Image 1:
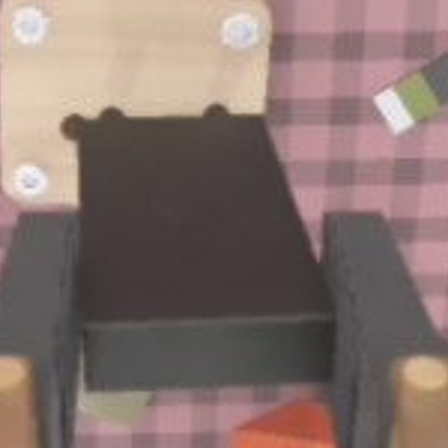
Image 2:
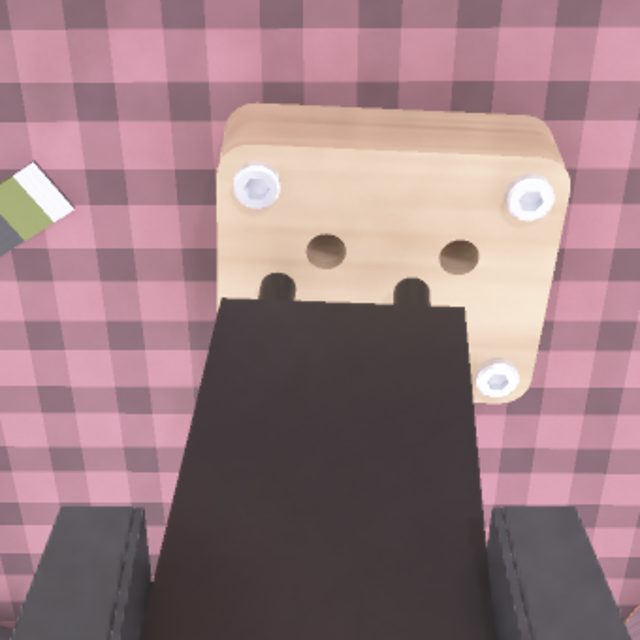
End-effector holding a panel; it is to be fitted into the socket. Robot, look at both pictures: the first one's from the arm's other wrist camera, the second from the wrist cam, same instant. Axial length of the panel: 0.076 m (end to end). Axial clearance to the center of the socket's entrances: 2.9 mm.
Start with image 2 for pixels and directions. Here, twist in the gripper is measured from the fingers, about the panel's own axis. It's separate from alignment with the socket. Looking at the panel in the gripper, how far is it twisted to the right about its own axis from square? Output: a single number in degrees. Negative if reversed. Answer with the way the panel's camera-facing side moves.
0

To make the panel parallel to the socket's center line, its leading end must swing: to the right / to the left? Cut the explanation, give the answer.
Left

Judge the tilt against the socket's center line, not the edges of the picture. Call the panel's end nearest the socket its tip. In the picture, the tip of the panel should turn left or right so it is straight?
left

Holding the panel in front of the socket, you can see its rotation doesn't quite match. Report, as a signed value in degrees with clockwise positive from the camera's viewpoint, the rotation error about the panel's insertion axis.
-2 degrees

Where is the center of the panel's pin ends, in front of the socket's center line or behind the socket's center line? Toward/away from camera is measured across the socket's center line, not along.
Behind

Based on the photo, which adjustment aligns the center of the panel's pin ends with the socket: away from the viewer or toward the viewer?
Toward

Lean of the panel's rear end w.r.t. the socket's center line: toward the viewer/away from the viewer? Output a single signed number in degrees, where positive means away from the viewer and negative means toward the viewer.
0

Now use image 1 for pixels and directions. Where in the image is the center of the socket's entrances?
[126, 129]

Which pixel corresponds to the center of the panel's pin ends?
[163, 116]

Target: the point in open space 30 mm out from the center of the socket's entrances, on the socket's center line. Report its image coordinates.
[126, 206]

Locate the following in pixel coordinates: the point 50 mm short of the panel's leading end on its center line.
[191, 254]

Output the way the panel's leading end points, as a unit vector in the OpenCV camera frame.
[-0.07, -0.44, 0.90]

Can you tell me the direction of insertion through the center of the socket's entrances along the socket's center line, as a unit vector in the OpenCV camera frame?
[-0.02, -0.45, 0.89]

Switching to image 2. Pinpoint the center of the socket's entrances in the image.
[392, 254]

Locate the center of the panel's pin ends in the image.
[344, 288]

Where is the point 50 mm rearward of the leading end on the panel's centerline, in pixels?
[326, 542]

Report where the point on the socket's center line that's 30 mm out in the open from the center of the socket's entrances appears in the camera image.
[405, 380]

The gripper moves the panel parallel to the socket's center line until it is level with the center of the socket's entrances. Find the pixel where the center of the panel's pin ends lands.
[344, 277]

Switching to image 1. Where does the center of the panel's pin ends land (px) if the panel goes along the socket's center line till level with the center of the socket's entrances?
[163, 110]
